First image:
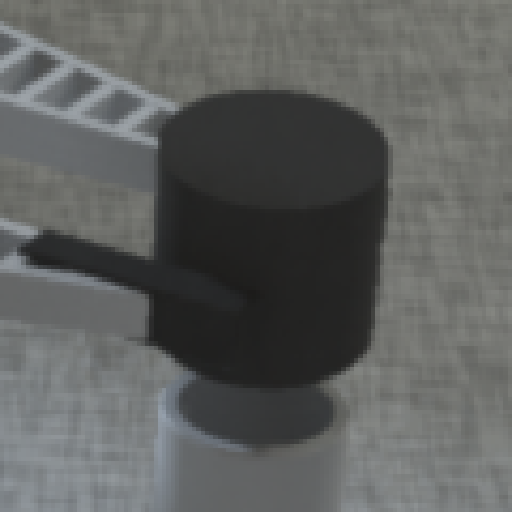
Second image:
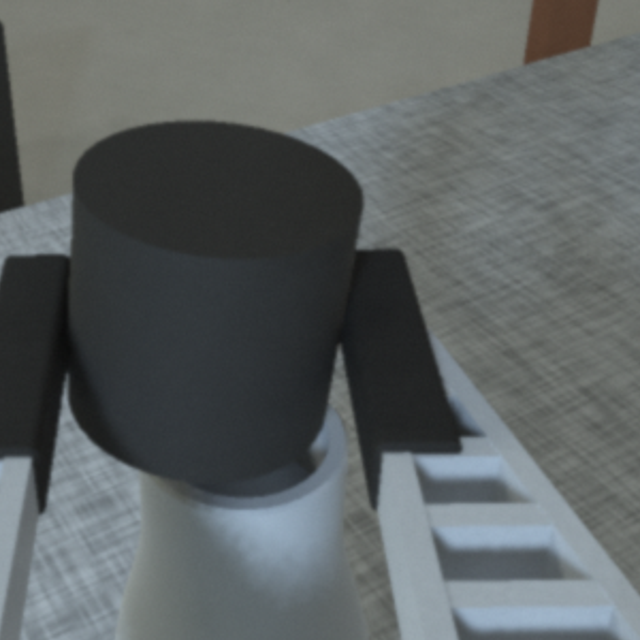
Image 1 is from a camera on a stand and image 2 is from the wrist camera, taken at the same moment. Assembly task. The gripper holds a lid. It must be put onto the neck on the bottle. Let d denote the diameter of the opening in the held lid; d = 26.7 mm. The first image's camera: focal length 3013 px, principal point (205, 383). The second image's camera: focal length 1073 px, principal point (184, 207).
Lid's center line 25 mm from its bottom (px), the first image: (272, 166)
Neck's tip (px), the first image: (256, 406)

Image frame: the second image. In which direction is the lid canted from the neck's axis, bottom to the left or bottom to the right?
Left

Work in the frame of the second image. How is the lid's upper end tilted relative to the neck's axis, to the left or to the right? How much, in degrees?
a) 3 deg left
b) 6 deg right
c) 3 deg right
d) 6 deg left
b
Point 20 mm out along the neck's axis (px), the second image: (243, 301)

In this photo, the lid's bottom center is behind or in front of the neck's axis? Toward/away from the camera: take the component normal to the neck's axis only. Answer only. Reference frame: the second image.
In front
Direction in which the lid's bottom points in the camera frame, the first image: [-0.05, 0.82, 0.58]
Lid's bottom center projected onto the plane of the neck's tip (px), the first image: (256, 383)

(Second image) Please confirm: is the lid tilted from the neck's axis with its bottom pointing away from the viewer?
No

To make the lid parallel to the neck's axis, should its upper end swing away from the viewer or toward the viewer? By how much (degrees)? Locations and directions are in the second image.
Toward, 2 deg
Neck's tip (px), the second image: (242, 433)
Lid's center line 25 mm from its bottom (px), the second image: (215, 206)
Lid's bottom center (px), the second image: (196, 392)
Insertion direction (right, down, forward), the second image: [0.02, 0.86, 0.51]
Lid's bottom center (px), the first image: (261, 325)
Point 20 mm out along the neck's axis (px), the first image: (267, 274)
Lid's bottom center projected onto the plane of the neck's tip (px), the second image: (198, 449)

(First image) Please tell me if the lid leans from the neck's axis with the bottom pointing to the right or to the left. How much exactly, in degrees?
Right, 1 deg

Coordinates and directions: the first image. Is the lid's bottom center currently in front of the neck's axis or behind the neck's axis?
Behind

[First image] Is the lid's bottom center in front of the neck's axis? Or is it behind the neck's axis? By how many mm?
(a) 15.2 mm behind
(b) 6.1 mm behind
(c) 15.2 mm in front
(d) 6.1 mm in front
b

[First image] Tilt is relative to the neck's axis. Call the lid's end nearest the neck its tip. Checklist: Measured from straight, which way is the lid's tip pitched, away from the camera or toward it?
The tip is pitched 6° away from the camera.
